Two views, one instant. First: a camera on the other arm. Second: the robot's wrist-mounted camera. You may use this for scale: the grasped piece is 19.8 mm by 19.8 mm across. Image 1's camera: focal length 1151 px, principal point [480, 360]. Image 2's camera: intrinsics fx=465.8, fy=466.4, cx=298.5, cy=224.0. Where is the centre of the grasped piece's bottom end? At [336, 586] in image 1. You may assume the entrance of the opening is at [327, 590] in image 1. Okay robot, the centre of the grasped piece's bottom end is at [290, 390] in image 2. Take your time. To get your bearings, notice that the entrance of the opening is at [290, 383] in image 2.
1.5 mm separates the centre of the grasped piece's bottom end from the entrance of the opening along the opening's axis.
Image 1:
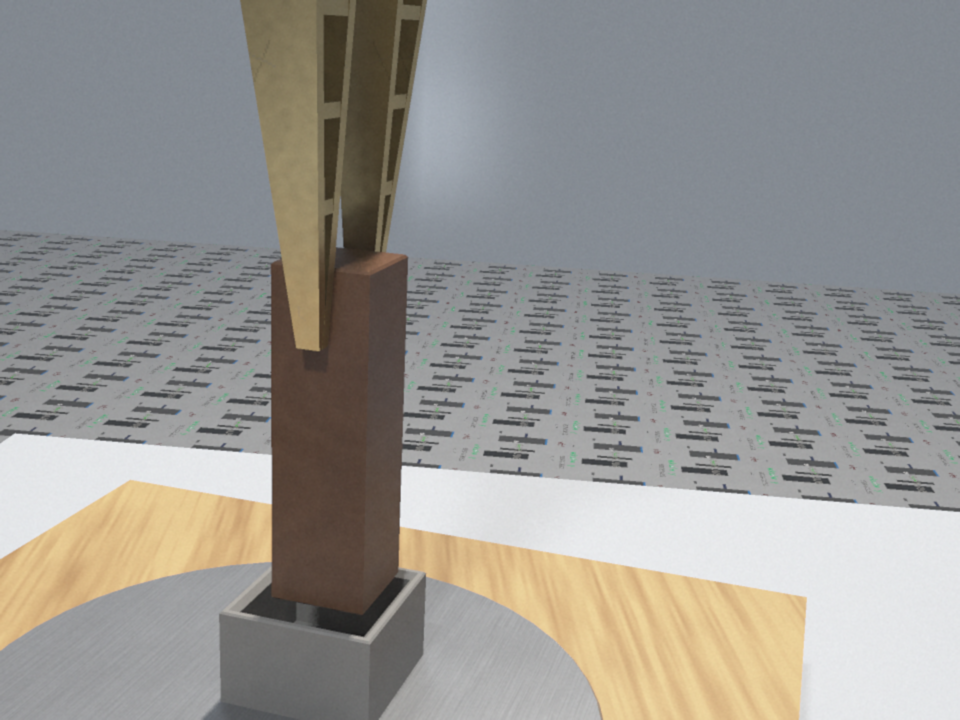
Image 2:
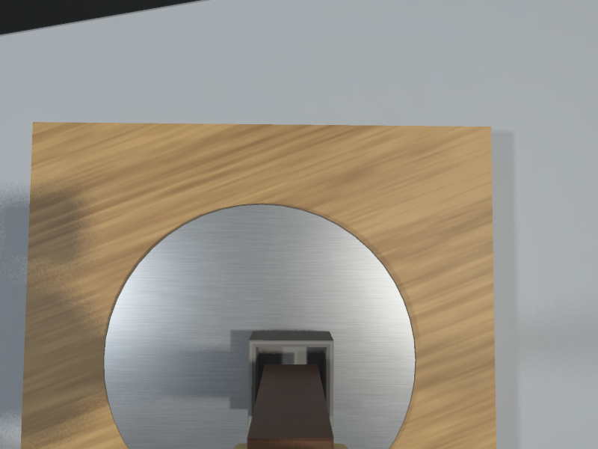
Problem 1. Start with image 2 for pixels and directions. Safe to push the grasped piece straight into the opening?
Yes. It's lined up and straight, so push it straight in.
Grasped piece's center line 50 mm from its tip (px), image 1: [340, 355]
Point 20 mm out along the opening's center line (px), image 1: [328, 502]
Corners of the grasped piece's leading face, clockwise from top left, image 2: [266, 365], [316, 365], [315, 416], [265, 416]
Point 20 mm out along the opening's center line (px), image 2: [290, 401]
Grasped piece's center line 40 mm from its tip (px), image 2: [290, 432]
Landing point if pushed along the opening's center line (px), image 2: [290, 389]
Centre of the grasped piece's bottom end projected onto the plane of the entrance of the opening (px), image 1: [336, 592]
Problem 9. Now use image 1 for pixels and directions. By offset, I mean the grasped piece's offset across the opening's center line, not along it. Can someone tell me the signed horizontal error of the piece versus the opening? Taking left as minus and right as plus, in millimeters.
+2.0 mm
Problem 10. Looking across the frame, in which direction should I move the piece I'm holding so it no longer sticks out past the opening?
To the left.
